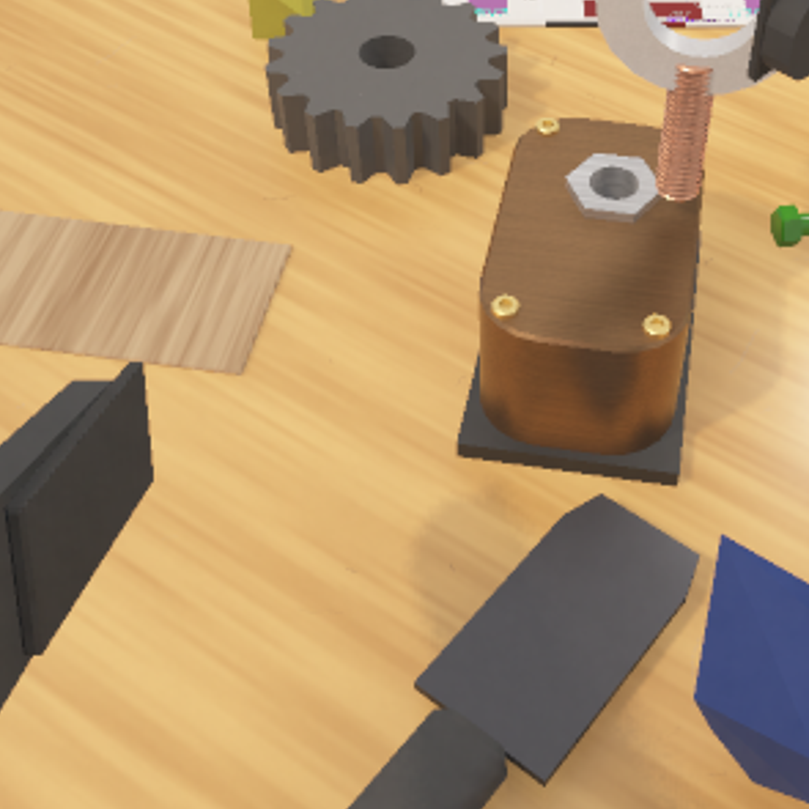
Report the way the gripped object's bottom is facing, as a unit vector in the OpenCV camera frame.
[-0.04, 0.69, 0.72]
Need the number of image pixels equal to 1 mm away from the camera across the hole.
3.7
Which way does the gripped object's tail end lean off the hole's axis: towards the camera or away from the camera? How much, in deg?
0 degrees
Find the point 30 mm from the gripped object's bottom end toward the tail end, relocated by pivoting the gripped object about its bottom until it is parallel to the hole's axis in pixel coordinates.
(697,45)
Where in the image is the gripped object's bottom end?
(677,187)
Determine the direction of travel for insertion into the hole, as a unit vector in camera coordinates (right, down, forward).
[-0.04, 0.69, 0.72]
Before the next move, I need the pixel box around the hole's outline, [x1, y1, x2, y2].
[589, 166, 639, 199]
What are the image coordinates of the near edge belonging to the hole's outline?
(611,199)
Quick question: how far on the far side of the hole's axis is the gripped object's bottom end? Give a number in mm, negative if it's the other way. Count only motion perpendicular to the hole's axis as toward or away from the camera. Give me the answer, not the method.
-3.3
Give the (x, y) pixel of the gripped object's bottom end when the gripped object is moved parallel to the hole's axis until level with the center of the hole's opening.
(675,201)
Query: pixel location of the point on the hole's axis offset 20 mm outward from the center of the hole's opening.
(622,93)
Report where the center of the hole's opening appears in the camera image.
(614,182)
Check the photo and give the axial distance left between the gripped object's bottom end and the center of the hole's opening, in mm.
3.4 mm
